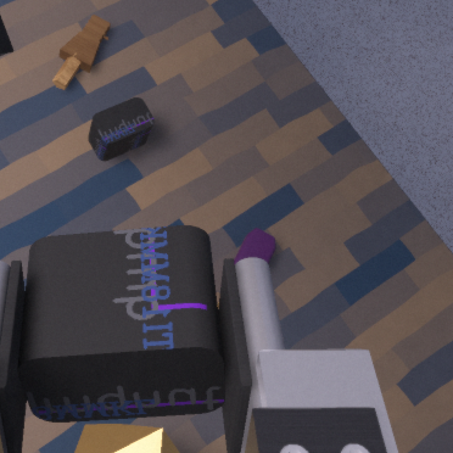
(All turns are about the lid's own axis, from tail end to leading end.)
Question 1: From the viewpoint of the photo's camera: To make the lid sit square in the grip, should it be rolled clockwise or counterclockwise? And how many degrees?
6 degrees clockwise

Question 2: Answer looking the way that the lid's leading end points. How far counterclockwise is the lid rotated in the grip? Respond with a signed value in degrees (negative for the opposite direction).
6

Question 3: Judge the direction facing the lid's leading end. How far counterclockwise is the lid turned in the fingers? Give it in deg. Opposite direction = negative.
-6

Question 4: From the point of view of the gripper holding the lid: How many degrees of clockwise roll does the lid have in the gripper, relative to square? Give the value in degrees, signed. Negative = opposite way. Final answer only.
-6
